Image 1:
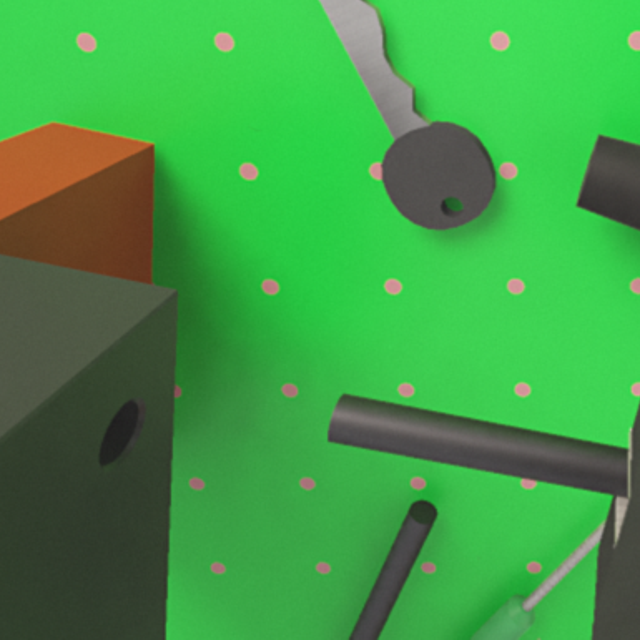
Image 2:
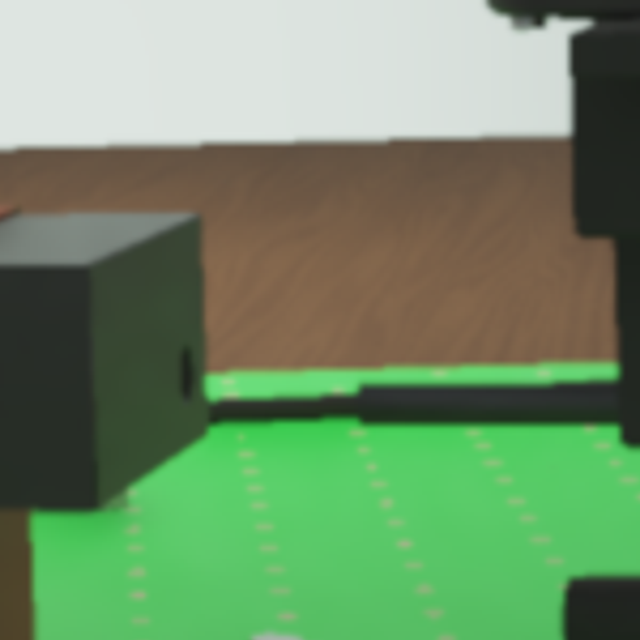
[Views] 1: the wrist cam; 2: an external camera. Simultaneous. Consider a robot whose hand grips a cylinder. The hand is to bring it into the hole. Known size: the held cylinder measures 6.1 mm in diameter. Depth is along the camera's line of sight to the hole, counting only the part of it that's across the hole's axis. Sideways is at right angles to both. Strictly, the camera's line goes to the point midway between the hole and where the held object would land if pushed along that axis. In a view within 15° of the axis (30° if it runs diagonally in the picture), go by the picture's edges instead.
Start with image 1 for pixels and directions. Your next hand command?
Shift the cylinder 6 mm down in the image and 1 mm toward the camera. Then slide it straight in.
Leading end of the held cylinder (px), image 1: [336, 417]
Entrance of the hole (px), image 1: [123, 433]
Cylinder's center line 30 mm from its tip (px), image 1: [566, 461]
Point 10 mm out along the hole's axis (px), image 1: [207, 448]
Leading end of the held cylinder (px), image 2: [359, 404]
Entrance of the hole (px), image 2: [186, 373]
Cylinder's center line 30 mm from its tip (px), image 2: [576, 404]
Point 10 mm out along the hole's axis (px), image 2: [257, 374]
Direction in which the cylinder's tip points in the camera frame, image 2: [-0.94, 0.02, 0.35]
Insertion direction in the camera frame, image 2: [-0.94, 0.02, 0.35]
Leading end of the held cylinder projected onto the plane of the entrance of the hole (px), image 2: [194, 403]
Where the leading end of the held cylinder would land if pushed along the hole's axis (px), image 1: [148, 381]
